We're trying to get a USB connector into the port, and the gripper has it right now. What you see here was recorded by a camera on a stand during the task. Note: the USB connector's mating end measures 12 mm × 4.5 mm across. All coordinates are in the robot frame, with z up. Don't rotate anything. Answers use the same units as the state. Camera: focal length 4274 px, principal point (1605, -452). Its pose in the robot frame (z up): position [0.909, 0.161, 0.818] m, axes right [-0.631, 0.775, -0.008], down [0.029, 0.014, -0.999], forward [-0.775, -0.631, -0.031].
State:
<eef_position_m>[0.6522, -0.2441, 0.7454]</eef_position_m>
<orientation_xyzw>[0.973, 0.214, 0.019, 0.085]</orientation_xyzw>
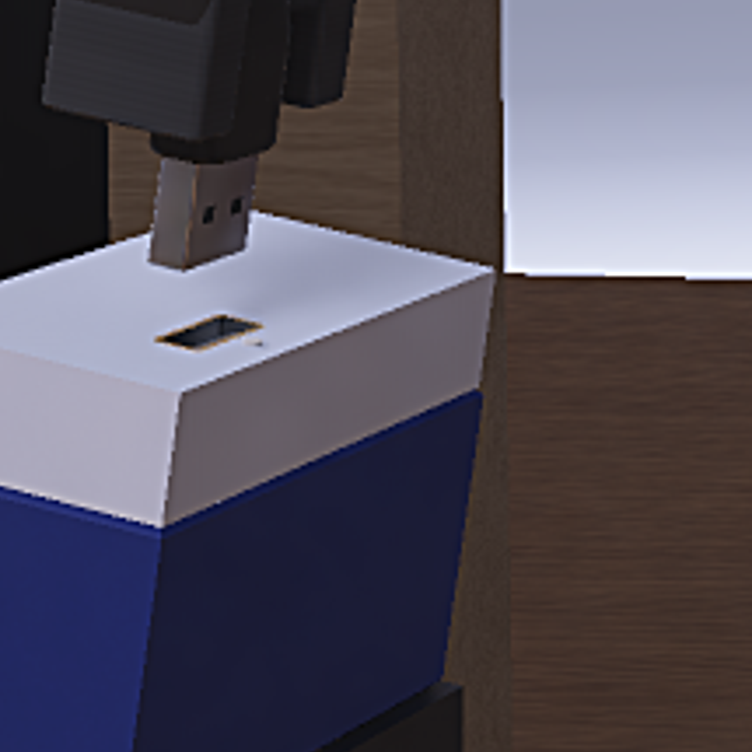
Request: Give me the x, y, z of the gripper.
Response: [0.6522, -0.2441, 0.7454]
